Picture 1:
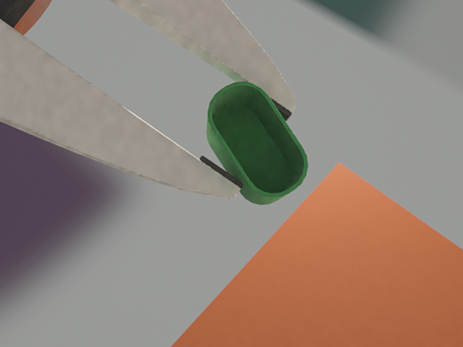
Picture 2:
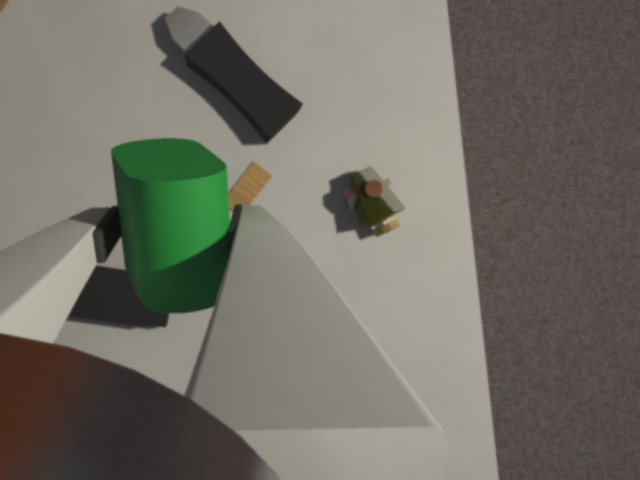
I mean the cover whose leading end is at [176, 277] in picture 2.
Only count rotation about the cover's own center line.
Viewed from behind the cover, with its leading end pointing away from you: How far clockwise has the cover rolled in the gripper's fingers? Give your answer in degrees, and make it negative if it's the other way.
-23
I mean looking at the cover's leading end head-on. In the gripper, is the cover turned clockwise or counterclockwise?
clockwise
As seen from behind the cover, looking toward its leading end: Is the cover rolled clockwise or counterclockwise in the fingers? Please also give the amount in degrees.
counterclockwise, 23°
